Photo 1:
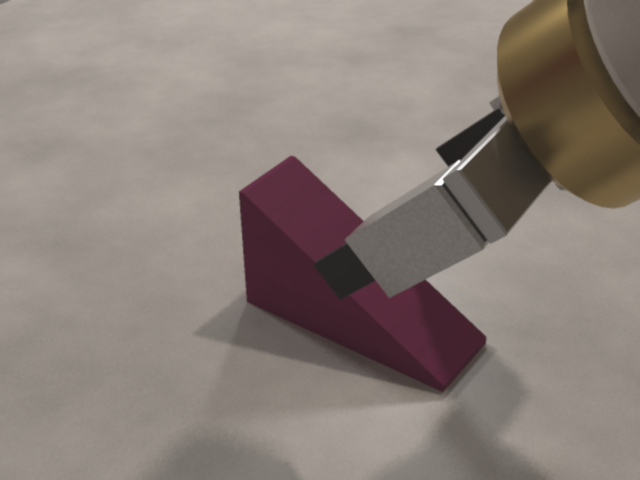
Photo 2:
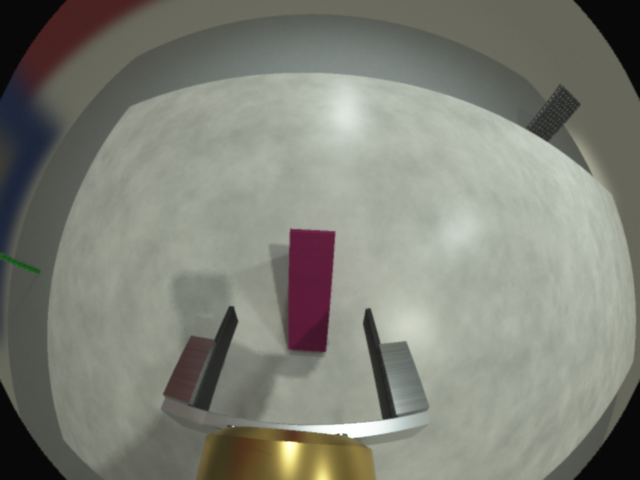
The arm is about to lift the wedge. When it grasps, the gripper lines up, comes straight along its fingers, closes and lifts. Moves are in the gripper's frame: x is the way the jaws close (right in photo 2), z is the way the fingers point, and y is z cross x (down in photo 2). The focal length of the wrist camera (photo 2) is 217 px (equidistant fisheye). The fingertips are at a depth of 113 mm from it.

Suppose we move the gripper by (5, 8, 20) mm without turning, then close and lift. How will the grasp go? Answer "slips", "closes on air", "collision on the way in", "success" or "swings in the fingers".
closes on air
